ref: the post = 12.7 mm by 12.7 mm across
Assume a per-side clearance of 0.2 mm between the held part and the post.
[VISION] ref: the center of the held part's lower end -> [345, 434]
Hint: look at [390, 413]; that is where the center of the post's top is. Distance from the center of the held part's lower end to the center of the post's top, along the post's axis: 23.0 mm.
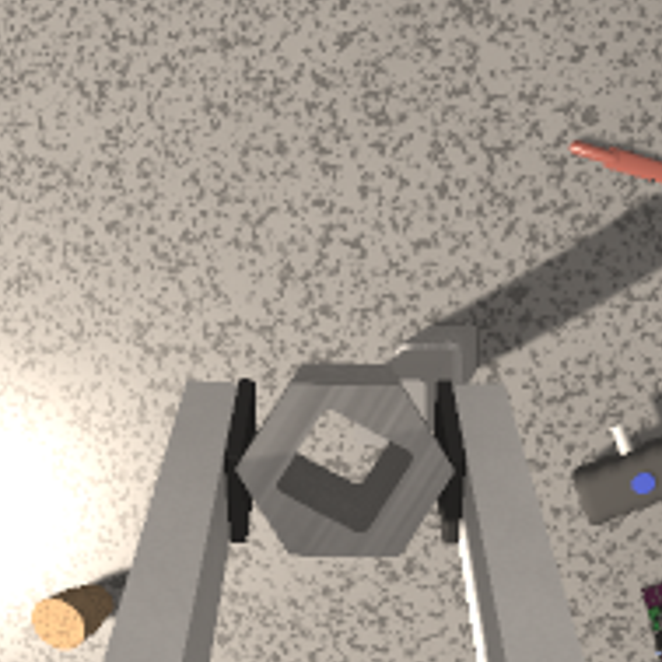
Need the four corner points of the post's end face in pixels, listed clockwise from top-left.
[355, 379], [425, 380], [425, 446], [355, 444]
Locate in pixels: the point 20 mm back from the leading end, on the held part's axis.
[345, 457]
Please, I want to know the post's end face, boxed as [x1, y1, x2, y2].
[355, 379, 425, 446]
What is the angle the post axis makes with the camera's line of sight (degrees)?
13.0 degrees
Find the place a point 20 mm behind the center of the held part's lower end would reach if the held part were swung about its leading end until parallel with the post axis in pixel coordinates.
[316, 459]
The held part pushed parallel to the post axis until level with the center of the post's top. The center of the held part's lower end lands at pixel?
[370, 411]
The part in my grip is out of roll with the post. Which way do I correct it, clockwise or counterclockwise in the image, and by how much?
Counterclockwise, by 30.0°.
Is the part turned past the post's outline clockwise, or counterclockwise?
clockwise
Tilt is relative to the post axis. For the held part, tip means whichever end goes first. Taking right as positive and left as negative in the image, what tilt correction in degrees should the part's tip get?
11.4°
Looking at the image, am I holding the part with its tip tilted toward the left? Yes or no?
Yes
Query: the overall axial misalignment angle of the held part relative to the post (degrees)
11.4 degrees
